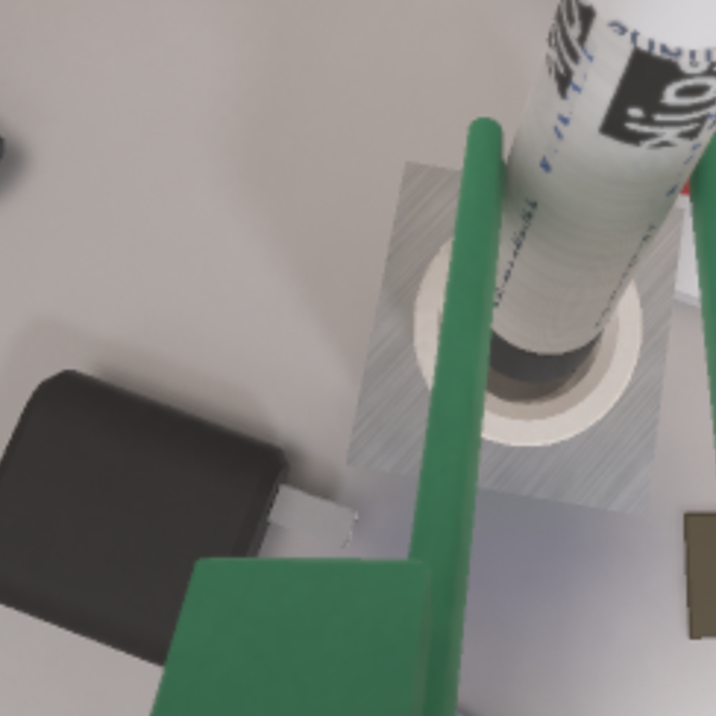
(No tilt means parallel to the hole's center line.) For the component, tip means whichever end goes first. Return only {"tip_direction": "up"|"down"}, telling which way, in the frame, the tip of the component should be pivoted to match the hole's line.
{"tip_direction": "up"}
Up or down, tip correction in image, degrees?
Up 20°
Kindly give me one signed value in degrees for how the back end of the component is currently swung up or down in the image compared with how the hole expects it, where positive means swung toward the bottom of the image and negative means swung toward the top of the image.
-20°
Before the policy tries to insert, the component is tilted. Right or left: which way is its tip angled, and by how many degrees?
Left, 8 degrees
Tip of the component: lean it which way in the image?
Right
